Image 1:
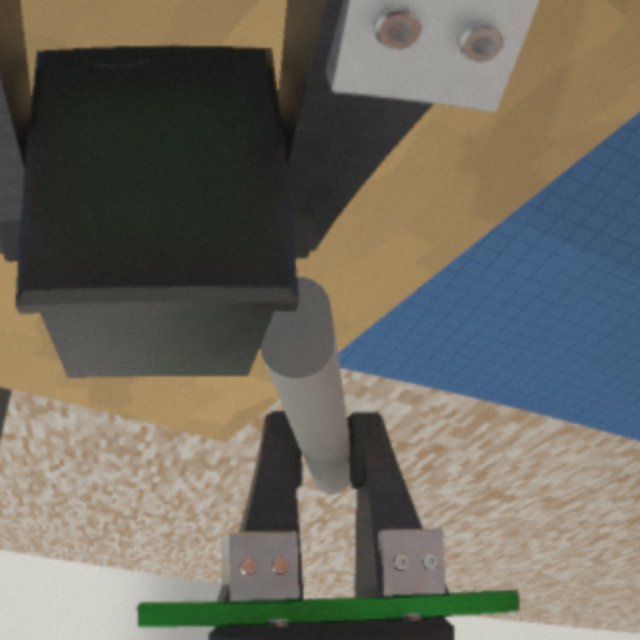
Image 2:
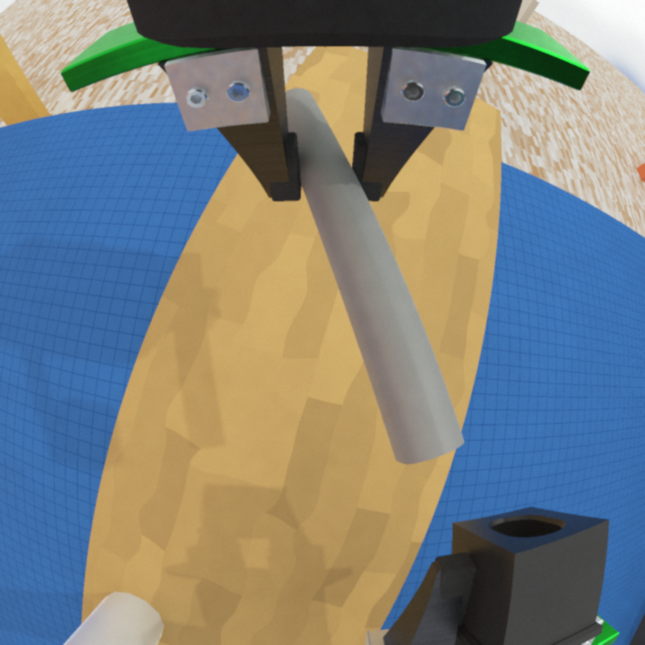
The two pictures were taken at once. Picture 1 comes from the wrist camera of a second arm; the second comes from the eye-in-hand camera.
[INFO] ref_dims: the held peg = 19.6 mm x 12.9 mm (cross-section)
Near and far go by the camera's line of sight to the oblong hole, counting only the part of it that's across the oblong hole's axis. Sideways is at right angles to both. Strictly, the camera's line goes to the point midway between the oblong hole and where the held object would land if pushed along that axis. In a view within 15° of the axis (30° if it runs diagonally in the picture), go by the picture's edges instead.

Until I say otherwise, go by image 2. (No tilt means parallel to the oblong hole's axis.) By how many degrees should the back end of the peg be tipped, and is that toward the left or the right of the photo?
13.7°, toward the right.
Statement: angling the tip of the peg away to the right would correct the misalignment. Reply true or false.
false
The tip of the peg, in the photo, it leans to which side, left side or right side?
right
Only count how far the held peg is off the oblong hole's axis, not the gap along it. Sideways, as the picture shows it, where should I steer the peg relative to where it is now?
Further right
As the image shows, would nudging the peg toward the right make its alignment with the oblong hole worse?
No
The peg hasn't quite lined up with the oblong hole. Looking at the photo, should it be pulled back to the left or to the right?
It should be pulled back to the right.
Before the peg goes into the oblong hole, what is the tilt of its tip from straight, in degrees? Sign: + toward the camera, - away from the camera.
-10.4°
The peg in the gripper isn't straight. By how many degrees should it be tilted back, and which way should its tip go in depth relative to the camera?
10.4°, tip toward the camera
